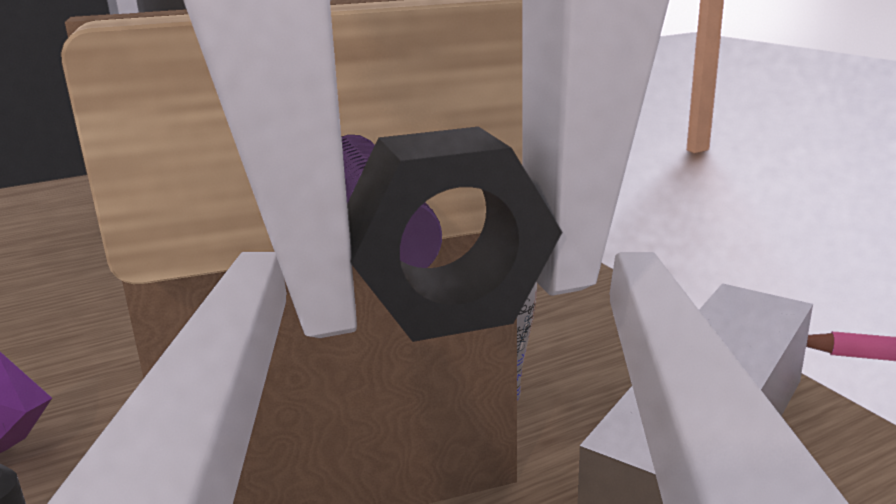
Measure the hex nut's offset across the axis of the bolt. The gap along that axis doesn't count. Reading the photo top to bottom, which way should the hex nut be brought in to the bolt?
Toward the bottom
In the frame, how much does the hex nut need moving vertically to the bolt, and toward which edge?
12.8 mm, toward the bottom edge
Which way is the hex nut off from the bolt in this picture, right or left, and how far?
Left, 0.7 mm
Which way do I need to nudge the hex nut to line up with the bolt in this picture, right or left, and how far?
Right, 0.7 mm
